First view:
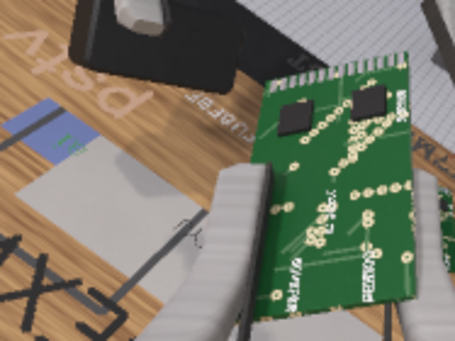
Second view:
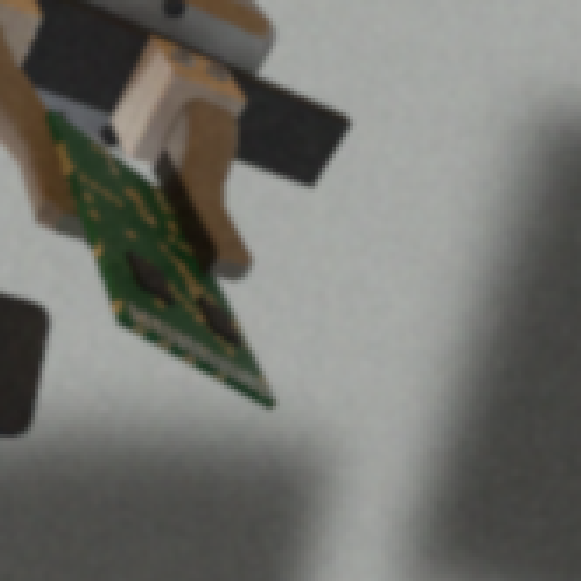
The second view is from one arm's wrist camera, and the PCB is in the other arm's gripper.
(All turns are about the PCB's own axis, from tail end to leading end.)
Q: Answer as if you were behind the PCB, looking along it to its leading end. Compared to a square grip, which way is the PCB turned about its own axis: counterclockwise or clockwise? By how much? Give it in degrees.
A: counterclockwise, 18°

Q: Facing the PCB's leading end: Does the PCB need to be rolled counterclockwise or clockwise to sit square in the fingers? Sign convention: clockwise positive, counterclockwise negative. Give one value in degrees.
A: -18
